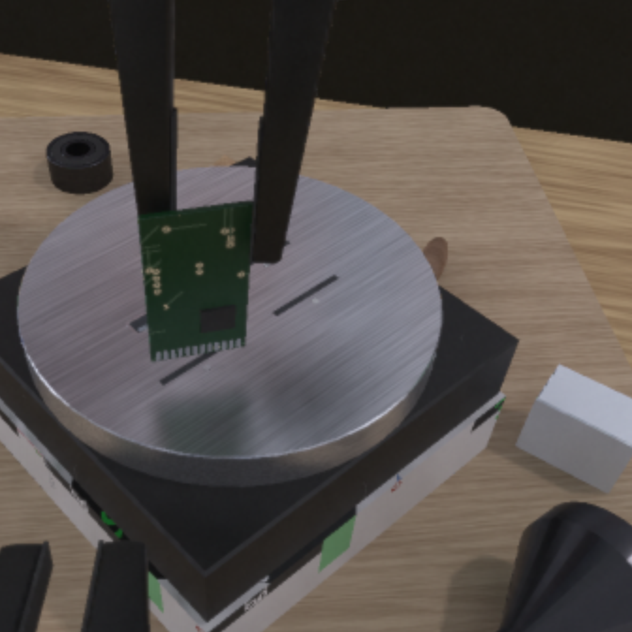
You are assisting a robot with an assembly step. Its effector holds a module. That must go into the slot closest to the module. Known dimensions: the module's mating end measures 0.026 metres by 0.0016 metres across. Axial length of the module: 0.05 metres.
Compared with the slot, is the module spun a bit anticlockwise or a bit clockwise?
clockwise
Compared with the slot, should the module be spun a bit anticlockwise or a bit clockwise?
anticlockwise
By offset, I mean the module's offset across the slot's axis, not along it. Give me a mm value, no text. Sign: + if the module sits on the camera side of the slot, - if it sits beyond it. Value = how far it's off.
5
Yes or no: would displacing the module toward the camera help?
No
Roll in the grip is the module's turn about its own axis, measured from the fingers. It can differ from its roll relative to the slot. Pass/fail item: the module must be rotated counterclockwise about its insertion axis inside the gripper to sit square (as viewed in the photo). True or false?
False
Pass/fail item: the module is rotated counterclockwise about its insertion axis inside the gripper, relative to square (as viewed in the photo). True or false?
True
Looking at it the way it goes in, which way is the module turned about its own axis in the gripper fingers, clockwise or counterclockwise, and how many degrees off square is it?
19° counterclockwise
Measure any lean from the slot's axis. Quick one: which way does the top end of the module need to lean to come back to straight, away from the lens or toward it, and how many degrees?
Away from the lens, 5°
